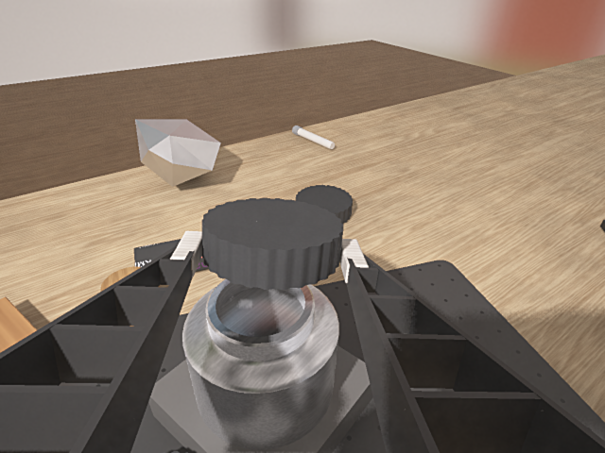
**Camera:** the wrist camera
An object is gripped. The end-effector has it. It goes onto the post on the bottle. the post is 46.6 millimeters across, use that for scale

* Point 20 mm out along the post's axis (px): (258, 266)
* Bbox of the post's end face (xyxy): [207, 268, 312, 343]
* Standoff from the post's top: 0.026 m
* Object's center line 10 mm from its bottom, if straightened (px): (271, 234)
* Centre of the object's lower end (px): (272, 254)
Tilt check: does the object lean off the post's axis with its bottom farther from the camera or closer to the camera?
Closer
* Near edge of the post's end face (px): (262, 343)
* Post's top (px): (260, 301)
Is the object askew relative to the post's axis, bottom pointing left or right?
Left
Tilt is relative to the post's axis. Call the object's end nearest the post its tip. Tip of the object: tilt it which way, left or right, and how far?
4.6° to the right
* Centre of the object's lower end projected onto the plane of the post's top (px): (274, 301)
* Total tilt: 13.1°
